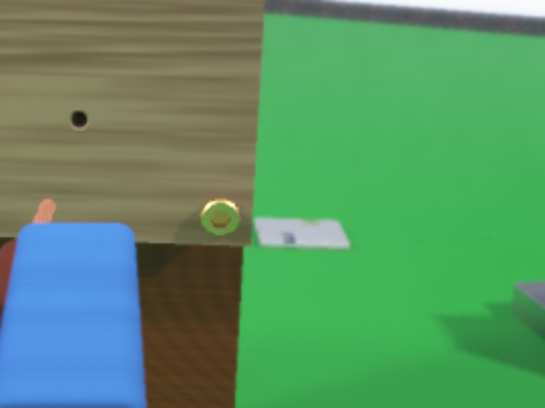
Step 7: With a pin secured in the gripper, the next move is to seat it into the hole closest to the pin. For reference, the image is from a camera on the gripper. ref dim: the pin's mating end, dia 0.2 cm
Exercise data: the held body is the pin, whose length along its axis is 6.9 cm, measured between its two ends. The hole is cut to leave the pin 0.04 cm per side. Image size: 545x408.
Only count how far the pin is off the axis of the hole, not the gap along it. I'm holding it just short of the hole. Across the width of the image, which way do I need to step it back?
To the right.
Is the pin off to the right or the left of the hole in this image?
The left
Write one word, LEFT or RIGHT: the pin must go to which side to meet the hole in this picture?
RIGHT
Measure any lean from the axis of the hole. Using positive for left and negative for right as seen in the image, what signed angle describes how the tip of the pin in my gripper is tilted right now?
-3°
